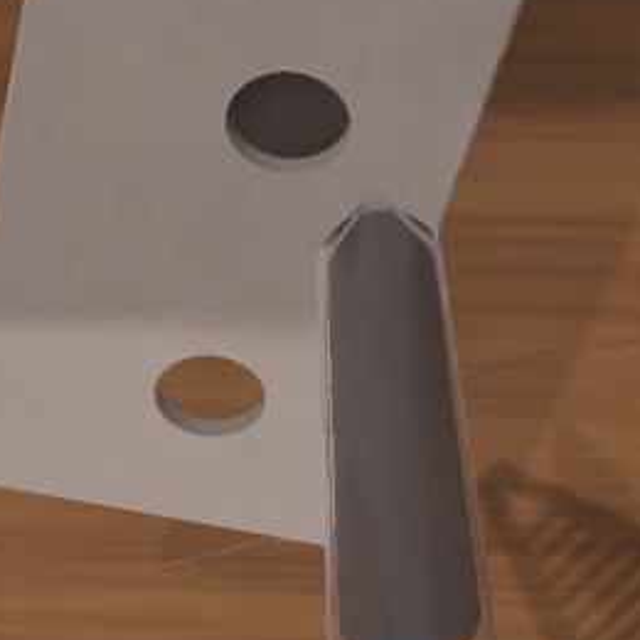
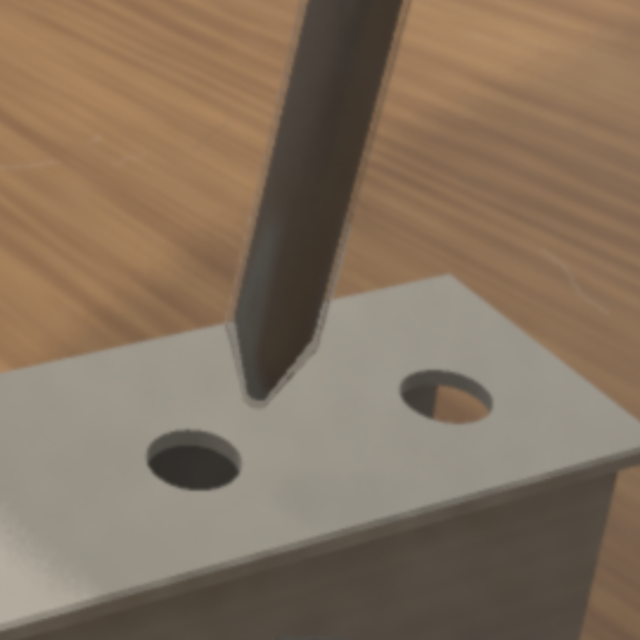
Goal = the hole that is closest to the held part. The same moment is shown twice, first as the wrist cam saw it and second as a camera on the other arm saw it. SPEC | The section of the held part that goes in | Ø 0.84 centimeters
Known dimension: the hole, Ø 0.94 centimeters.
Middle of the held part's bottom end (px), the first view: x=376, y=207
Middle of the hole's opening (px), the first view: x=288, y=123
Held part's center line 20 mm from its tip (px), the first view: x=390, y=375
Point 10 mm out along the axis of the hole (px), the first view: x=278, y=204
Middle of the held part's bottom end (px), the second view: x=254, y=402
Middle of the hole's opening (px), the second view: x=193, y=459
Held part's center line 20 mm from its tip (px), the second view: x=303, y=208
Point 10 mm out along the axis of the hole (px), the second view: x=198, y=374
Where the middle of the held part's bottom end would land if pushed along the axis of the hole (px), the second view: x=247, y=495
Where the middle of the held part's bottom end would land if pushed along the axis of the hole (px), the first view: x=380, y=119
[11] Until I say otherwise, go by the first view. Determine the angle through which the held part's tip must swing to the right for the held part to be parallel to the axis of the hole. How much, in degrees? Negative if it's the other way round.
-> +3
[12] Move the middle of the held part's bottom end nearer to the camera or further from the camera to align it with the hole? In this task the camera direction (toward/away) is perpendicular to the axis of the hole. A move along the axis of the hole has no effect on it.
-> Further
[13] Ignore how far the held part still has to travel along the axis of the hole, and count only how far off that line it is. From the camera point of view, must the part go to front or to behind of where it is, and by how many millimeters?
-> To behind, 1.0 mm
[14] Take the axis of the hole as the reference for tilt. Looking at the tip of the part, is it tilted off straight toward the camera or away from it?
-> Away
